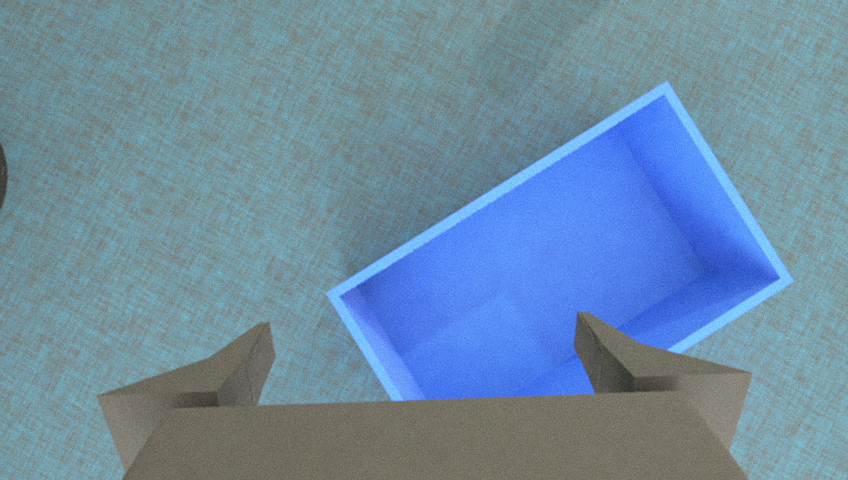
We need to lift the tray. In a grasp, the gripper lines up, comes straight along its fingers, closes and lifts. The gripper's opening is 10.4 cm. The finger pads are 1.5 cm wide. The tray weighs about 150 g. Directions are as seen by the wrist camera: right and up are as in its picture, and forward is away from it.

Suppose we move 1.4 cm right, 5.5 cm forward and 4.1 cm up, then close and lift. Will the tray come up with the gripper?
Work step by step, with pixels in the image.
Open fingertips: (339, 225) and (568, 218)
Their height above the table: 4.1 cm
Way in: clear.
The fingers overlap it by 2.2 cm from their tips.
Width at the pads: 4.6 cm
Once gripped, the pads press on it head-on.
Weight: about 150 g
Center of mass: (539, 281)
The pads can hold that.
Answer: Yes

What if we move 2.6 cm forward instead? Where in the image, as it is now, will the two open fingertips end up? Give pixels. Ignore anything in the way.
(292, 326) and (555, 317)

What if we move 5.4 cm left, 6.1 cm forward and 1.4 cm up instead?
(197, 284) and (420, 276)
